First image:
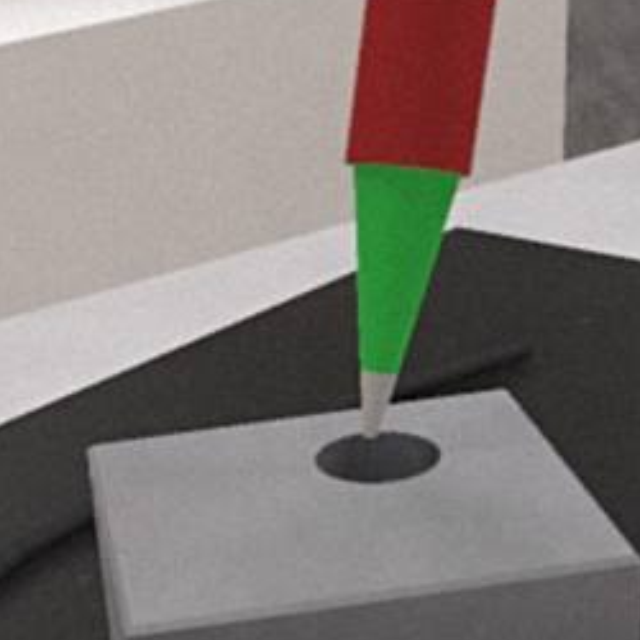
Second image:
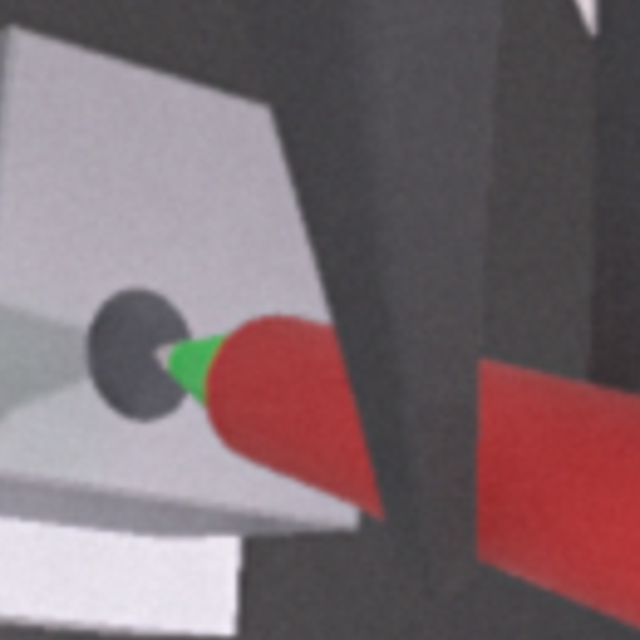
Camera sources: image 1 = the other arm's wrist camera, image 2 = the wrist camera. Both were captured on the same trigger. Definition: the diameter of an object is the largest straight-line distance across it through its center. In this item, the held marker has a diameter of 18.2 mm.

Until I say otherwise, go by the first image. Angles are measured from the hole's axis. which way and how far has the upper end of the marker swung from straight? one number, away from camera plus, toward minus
+18°
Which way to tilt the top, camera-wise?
Toward the camera.
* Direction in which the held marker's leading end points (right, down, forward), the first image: [-0.11, 0.96, 0.25]
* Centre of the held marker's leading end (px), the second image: (161, 353)
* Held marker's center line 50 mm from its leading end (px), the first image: (419, 85)
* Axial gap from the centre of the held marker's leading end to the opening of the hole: 3.3 mm
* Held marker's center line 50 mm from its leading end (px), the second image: (315, 403)
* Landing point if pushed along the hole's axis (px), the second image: (147, 356)
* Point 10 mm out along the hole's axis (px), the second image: (184, 346)
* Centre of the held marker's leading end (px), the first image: (370, 437)
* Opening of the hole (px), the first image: (377, 456)
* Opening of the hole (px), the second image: (141, 355)
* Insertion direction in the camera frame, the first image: [0.10, 0.85, 0.52]
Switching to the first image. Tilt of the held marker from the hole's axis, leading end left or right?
Left
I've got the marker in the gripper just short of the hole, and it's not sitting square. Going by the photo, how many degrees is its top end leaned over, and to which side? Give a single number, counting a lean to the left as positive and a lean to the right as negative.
-10°
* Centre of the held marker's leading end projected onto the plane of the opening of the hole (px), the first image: (370, 457)
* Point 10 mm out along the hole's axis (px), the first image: (375, 394)
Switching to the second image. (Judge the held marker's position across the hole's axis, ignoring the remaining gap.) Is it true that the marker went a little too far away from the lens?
Yes
